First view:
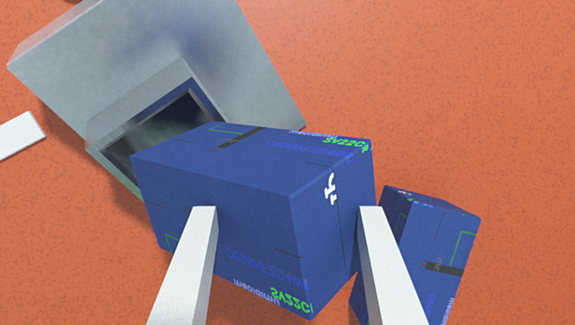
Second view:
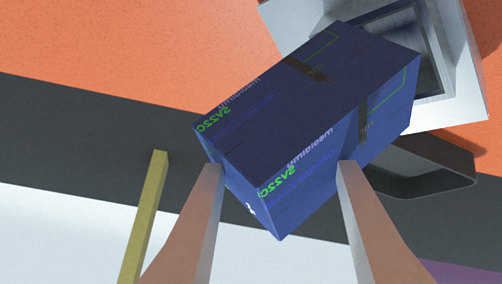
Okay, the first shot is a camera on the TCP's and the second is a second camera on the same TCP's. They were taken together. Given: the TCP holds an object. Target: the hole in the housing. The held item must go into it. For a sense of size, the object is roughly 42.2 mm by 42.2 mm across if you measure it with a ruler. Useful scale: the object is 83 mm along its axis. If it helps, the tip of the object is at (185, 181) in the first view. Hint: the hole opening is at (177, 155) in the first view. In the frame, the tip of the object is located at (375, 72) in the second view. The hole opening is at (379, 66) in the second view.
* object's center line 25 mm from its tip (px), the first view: (222, 192)
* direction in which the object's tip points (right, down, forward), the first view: [-0.76, -0.14, 0.64]
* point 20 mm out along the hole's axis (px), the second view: (373, 86)
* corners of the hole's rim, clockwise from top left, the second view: (322, 42), (412, 8), (439, 91), (354, 110)
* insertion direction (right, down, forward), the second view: [0.40, -0.62, 0.67]
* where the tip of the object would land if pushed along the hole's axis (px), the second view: (380, 57)
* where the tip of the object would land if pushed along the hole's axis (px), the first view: (180, 164)

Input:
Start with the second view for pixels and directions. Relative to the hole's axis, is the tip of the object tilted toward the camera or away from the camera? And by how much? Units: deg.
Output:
18.3° toward

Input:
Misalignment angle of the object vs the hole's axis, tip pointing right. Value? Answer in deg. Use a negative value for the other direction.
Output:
27.1

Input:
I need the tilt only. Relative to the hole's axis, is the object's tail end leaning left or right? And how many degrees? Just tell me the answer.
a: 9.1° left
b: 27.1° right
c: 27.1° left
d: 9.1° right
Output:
c

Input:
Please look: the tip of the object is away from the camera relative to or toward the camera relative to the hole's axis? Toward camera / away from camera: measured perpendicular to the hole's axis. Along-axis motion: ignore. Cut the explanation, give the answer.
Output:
toward

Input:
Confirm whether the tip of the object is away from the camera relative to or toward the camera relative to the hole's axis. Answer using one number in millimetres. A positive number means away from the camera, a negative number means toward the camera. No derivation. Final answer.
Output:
-4.6

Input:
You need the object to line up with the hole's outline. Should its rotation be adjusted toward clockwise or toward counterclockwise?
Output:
It should be adjusted toward counterclockwise.
